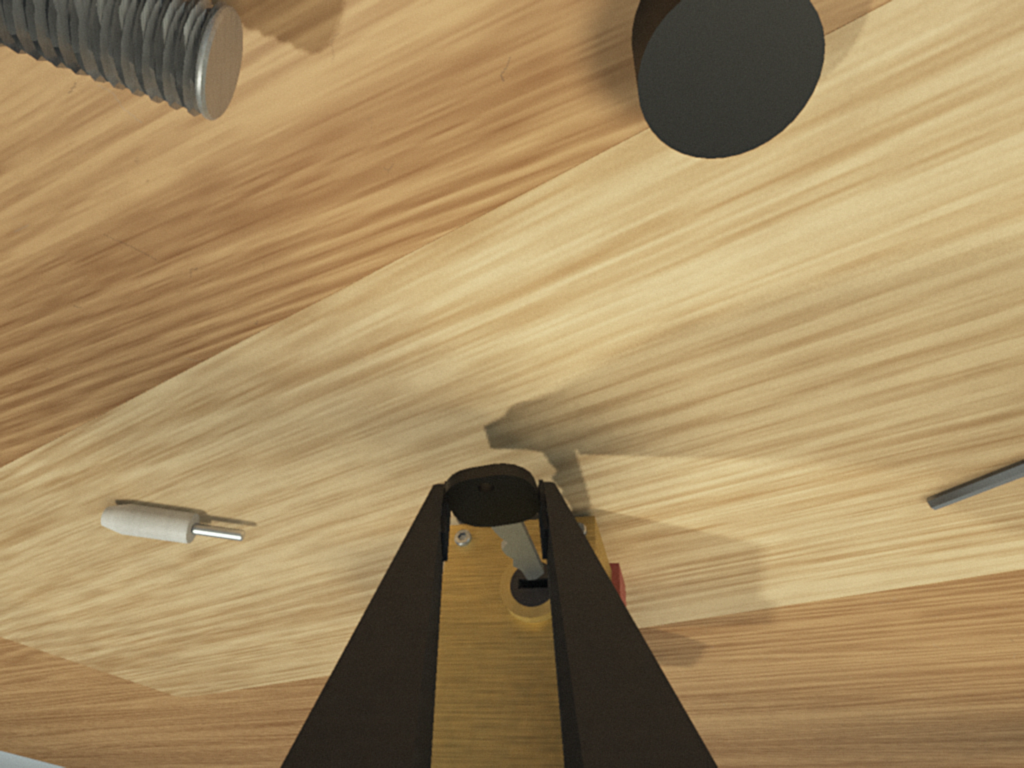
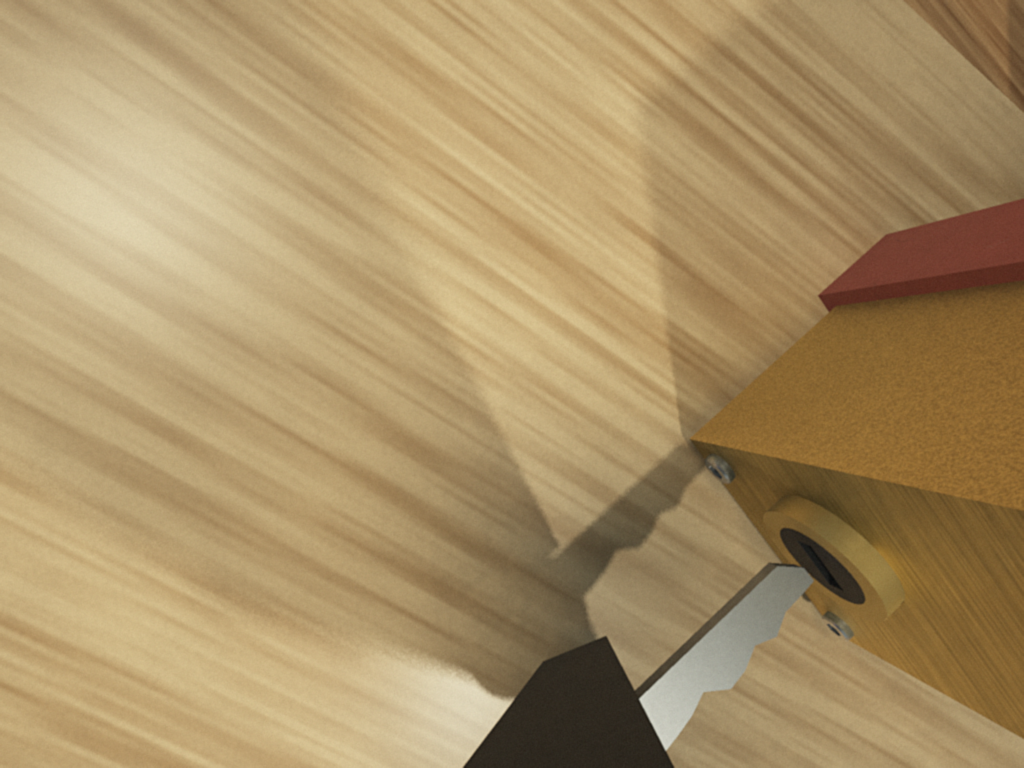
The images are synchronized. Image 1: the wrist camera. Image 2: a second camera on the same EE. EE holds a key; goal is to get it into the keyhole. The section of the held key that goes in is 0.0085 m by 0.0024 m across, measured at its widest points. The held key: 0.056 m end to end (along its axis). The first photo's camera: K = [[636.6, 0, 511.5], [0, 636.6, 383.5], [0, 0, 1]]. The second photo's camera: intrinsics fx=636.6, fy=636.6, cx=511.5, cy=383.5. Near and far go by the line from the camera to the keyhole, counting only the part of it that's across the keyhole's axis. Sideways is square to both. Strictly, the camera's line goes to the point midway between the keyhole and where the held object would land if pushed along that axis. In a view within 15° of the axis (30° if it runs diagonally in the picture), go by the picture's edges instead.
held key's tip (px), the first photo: (531, 575)
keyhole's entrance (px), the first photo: (533, 583)
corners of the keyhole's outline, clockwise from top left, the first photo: (518, 579), (548, 578), (547, 587), (518, 588)
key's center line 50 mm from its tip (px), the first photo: (487, 484)
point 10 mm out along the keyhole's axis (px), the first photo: (525, 568)
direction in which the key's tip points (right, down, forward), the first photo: [0.24, 0.66, 0.71]
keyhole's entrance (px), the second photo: (820, 565)
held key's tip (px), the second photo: (803, 572)
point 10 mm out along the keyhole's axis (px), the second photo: (774, 611)
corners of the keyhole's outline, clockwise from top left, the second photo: (797, 540), (810, 545), (844, 591), (829, 584)
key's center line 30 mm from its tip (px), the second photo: (659, 712)
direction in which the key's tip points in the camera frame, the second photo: [0.76, -0.63, 0.15]
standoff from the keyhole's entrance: 2 mm
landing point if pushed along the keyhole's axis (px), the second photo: (814, 562)
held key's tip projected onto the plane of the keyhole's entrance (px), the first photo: (533, 579)
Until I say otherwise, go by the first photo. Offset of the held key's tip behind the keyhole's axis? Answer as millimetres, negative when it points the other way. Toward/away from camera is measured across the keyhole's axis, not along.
1
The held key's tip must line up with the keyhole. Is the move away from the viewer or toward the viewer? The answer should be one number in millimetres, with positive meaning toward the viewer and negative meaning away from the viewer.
1
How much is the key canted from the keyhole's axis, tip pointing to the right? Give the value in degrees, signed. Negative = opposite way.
0
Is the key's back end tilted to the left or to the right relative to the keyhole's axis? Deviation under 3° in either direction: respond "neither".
neither
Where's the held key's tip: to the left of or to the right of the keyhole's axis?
right
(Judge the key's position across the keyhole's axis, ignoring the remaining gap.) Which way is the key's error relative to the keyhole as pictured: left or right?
Right
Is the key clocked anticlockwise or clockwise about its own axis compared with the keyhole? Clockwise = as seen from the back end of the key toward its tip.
anticlockwise
